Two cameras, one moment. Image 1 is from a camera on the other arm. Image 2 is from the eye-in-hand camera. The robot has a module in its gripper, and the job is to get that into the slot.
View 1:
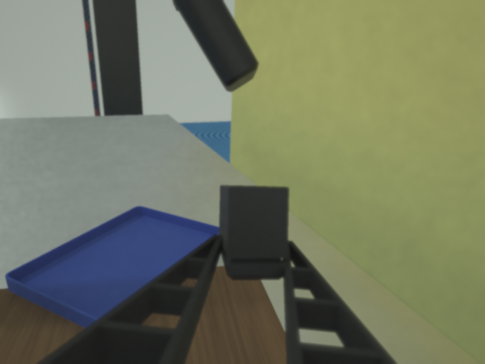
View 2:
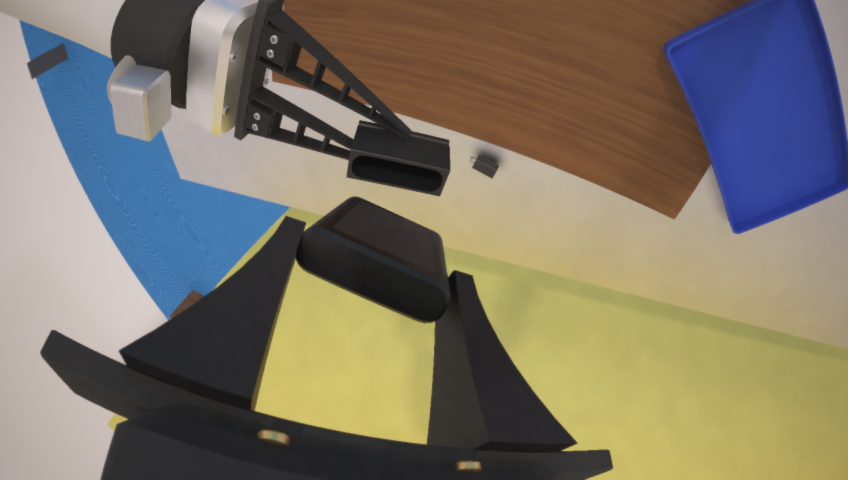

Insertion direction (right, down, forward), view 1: [-0.02, 1.00, -0.01]
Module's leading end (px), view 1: (242, 82)
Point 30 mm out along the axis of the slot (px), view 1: (249, 100)
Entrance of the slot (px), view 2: (397, 174)
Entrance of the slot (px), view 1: (248, 185)
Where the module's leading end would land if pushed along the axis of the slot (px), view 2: (398, 169)
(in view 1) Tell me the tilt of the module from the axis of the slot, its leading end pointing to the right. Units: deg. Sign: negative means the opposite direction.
32
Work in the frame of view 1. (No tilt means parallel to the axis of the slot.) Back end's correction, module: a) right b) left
a
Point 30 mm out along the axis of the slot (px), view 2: (391, 221)
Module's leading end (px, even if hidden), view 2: (391, 228)
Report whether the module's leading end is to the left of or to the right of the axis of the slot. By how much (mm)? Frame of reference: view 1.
2.8 mm left
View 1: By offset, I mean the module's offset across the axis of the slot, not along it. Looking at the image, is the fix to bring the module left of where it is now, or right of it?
The fix is to bring it right.
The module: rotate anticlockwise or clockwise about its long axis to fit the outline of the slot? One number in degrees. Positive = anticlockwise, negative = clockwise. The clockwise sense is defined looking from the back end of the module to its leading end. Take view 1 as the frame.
10
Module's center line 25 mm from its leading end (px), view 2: (384, 246)
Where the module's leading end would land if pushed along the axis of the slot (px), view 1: (240, 185)
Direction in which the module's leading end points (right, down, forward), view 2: [0.01, -0.26, 0.97]
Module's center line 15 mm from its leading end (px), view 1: (219, 43)
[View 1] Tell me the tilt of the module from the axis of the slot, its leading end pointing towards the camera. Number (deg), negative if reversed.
-14
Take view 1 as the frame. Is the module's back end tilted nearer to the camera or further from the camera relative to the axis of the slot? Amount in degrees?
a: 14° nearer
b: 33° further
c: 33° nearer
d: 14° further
a
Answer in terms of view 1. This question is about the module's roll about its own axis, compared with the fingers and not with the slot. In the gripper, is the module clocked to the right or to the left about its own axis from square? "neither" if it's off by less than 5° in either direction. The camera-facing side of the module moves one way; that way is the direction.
neither
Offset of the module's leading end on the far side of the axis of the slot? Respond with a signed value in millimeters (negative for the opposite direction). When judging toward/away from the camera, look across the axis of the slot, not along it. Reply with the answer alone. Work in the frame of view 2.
-2.8
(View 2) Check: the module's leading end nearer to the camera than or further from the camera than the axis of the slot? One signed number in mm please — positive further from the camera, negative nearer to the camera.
-2.8
